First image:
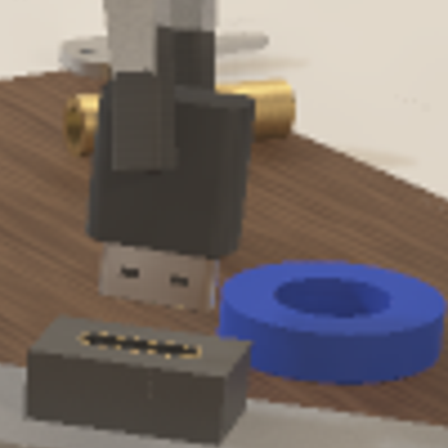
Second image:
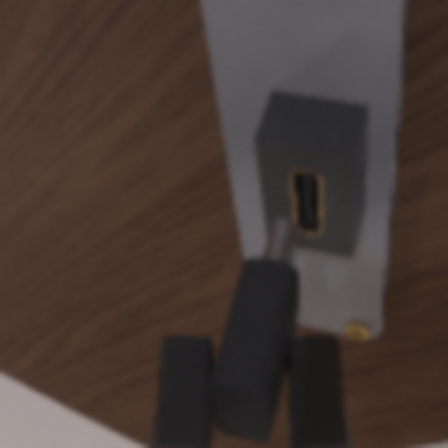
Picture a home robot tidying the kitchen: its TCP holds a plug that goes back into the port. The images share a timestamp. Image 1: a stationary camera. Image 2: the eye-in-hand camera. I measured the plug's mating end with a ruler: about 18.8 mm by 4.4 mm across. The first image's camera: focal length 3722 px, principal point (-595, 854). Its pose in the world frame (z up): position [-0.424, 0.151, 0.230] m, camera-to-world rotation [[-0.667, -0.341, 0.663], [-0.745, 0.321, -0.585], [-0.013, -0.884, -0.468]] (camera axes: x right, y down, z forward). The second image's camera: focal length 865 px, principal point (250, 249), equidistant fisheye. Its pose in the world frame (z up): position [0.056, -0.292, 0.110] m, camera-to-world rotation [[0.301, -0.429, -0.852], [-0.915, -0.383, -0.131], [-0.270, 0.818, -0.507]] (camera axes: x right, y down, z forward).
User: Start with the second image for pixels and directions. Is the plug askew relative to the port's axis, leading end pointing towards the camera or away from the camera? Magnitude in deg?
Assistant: 0°

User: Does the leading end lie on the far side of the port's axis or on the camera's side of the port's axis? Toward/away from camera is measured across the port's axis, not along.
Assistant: far side

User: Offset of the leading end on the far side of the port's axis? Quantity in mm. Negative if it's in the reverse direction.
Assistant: 2.8

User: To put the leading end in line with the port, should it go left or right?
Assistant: right
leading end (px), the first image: (155, 300)
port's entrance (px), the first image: (140, 345)
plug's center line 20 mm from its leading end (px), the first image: (168, 179)
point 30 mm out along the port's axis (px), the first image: (155, 167)
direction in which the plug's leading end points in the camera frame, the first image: [-0.02, 0.90, 0.44]
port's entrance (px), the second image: (307, 203)
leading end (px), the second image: (283, 246)
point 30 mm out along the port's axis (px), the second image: (265, 344)
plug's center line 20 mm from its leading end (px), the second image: (259, 343)
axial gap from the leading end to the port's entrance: 8.8 mm
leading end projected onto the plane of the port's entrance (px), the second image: (295, 208)
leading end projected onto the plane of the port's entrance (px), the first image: (151, 352)
